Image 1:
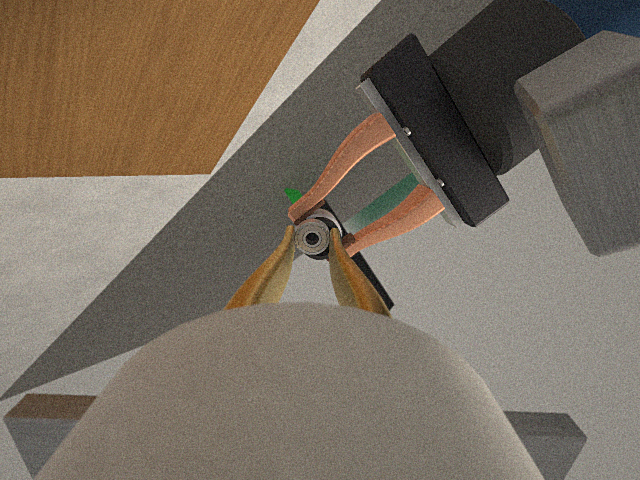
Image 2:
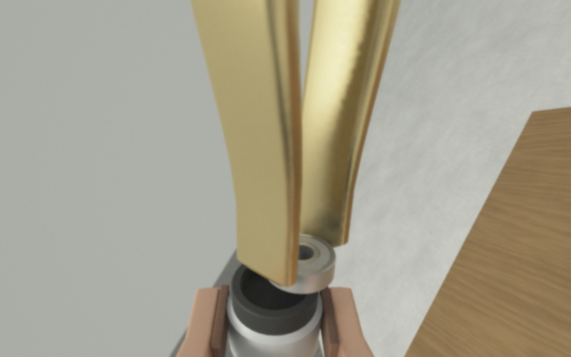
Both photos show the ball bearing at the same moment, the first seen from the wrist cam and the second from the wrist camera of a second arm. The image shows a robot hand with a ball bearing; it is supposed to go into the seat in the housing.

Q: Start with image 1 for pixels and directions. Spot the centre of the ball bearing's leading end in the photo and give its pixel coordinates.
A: (312, 234)
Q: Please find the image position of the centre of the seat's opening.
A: (320, 240)
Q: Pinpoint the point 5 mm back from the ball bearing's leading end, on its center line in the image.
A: (312, 238)
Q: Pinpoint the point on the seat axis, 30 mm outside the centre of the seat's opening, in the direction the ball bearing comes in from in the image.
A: (327, 260)
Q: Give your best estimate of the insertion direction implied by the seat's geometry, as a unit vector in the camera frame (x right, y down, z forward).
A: [-0.11, -0.32, 0.94]
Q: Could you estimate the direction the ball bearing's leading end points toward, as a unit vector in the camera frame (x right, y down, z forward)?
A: [0.00, -0.39, 0.92]
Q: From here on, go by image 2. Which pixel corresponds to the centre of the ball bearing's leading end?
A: (299, 270)
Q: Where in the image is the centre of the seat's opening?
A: (275, 281)
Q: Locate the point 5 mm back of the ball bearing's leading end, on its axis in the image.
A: (300, 254)
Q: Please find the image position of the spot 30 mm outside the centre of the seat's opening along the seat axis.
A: (277, 188)
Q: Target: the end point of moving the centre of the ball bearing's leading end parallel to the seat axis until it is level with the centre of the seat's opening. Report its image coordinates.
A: (299, 278)
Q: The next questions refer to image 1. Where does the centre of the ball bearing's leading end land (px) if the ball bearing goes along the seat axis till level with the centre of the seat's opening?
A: (311, 233)
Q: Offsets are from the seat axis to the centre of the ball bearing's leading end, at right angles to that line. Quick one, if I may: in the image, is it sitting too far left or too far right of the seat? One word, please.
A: left
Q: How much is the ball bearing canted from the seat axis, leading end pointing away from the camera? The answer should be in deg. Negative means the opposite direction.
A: -2
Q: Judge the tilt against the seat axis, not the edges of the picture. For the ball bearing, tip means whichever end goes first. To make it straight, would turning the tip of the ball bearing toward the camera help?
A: No
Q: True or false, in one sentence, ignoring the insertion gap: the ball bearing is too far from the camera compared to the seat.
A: False, it is not too far from the camera.
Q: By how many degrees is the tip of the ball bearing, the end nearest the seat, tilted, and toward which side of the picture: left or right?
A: 7° to the right
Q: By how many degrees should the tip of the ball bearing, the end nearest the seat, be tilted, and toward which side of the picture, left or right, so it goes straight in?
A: 7° to the left
